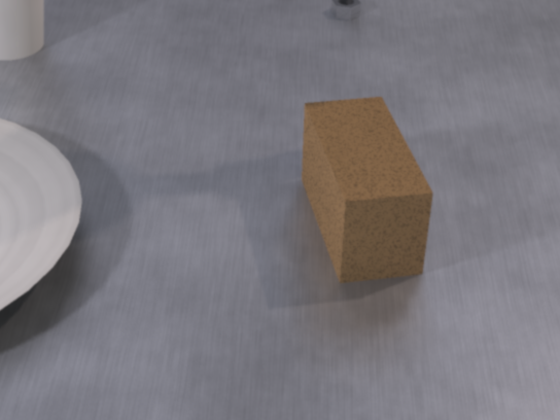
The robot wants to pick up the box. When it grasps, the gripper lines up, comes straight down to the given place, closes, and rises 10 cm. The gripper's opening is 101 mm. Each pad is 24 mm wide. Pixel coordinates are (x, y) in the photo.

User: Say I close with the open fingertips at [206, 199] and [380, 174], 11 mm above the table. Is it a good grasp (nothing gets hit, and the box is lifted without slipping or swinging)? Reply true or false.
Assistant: false
